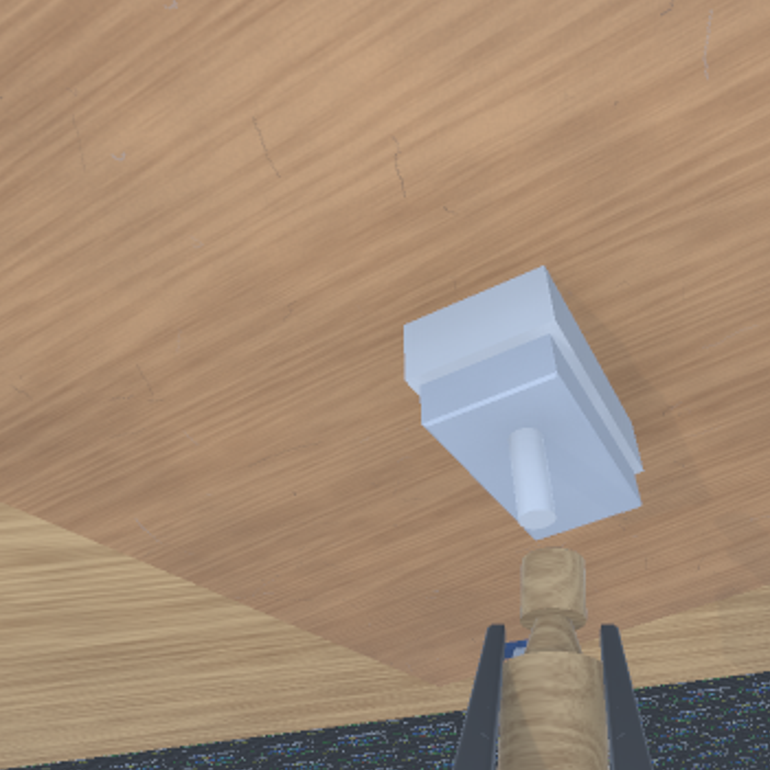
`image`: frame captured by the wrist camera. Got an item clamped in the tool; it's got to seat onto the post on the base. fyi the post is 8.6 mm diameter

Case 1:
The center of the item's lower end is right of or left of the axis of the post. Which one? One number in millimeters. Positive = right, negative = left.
2.1
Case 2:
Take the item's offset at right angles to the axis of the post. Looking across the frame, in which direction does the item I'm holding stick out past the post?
To the right.
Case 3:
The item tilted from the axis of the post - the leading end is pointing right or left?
Right
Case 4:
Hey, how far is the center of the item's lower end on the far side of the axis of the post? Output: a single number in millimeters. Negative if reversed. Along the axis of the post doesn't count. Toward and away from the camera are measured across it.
-0.8
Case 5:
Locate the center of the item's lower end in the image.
[553, 561]
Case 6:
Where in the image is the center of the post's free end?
[537, 519]
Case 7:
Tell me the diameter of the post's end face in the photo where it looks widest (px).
38
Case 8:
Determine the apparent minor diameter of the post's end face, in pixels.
19
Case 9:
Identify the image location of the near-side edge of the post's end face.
[535, 509]
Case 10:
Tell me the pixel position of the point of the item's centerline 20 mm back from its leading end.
[553, 650]
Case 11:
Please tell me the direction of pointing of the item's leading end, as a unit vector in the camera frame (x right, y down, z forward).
[0.00, -0.83, 0.56]
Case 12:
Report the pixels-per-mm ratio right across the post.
4.4
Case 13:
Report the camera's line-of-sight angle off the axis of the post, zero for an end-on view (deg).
59
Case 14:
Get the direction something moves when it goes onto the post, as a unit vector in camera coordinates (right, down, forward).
[-0.14, -0.82, 0.56]
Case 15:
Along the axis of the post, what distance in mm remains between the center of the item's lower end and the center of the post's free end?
11.5 mm
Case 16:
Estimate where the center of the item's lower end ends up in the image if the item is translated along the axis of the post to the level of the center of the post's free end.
[546, 516]
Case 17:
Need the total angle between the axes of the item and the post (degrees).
8
